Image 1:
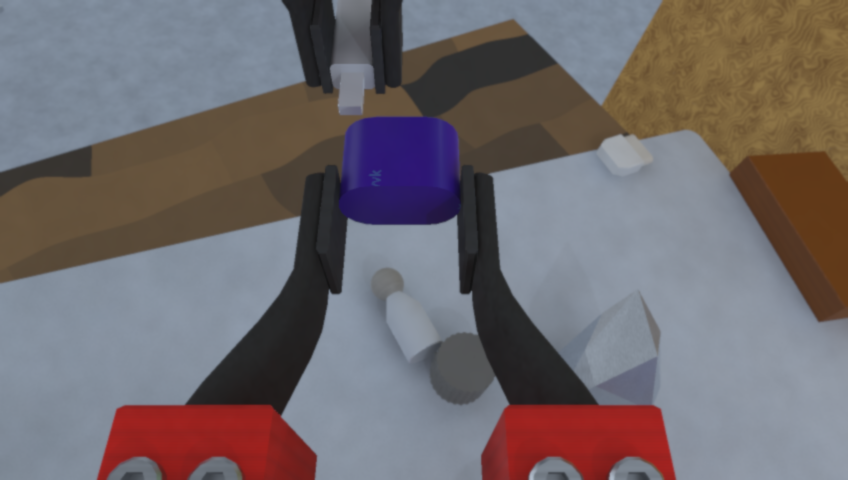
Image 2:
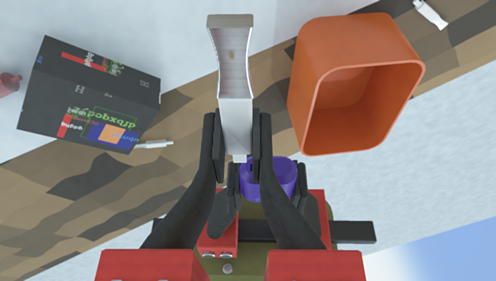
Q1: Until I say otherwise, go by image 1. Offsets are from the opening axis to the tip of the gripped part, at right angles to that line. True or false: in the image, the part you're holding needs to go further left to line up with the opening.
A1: False
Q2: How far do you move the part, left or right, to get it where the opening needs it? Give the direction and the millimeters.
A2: 5.4 mm right
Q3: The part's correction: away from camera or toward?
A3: Toward the camera.
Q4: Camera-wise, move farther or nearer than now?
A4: Nearer
